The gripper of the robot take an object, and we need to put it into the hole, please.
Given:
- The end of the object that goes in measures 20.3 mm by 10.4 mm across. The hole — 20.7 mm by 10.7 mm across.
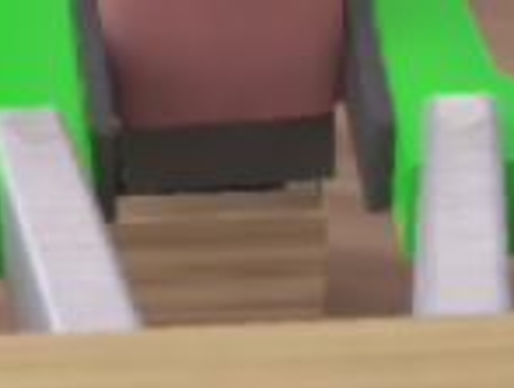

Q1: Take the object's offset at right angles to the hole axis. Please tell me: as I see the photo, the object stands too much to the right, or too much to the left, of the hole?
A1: Too much to the right
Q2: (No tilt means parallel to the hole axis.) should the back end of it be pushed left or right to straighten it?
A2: right
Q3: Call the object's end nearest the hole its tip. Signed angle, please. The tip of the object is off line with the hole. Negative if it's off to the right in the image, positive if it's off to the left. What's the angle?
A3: -2°
